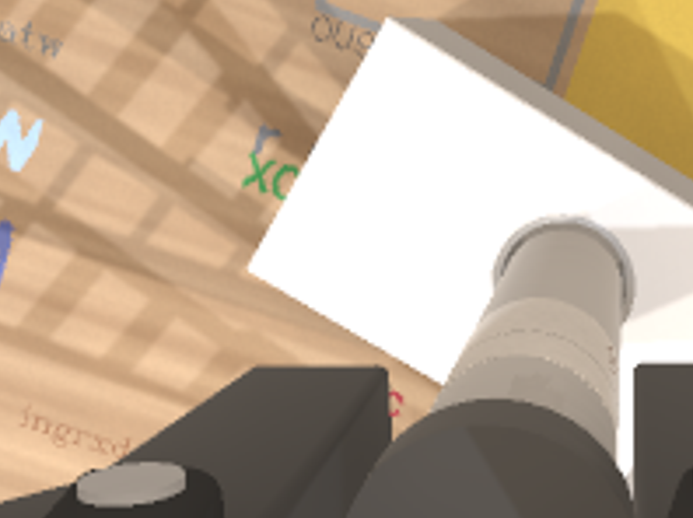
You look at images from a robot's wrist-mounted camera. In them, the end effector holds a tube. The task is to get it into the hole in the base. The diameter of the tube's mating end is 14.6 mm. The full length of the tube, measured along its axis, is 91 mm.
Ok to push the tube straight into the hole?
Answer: Yes. It's lined up and straight, so guide it straight in.
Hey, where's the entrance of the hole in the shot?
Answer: [563, 286]
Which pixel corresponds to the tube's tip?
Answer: [563, 287]
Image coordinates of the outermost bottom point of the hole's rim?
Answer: [563, 348]
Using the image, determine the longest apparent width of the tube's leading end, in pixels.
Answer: 106 px
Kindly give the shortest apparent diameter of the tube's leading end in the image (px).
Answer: 104 px
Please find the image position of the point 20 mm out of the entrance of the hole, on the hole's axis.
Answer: [555, 319]
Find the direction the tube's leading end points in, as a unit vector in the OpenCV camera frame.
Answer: [0.00, -0.24, 0.97]
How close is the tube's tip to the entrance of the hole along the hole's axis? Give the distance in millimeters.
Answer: Hard to tell from nearly end-on: about 0 to 10 mm. A side view would help.
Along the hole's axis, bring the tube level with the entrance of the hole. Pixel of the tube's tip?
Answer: [563, 287]
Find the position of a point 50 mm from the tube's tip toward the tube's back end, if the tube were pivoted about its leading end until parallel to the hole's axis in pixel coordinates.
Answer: [539, 392]
